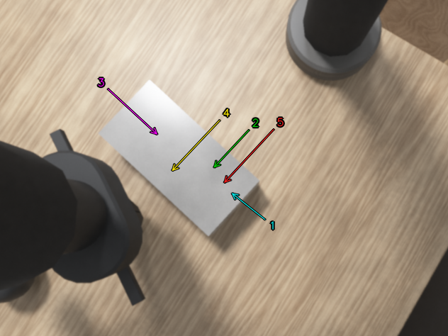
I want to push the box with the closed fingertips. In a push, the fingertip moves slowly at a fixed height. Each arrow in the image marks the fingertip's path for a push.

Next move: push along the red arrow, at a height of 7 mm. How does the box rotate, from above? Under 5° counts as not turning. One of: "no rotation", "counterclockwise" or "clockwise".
clockwise
